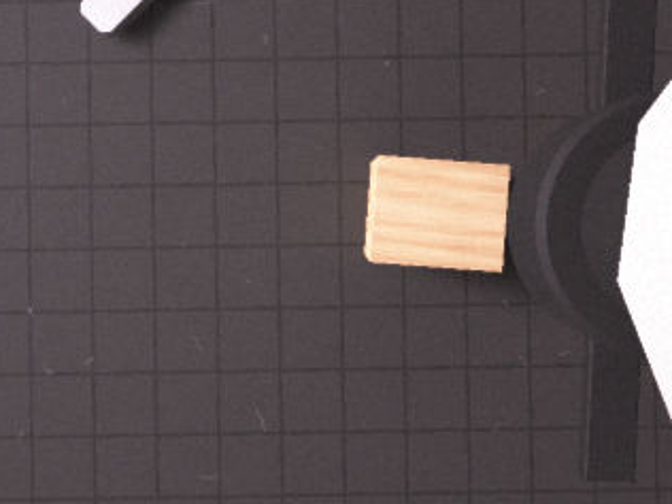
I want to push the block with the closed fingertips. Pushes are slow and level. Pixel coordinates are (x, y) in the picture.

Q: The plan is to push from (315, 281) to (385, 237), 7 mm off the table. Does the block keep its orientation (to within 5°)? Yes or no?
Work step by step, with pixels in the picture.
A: In the picture, it goes mostly right.
The center of mass is at (431, 212). Projected to the push's height, it's at (426, 212).
The push's line passes through the center of mass.
Pushing right, through the center of mass, slides it with almost no turn.
Answer: Yes
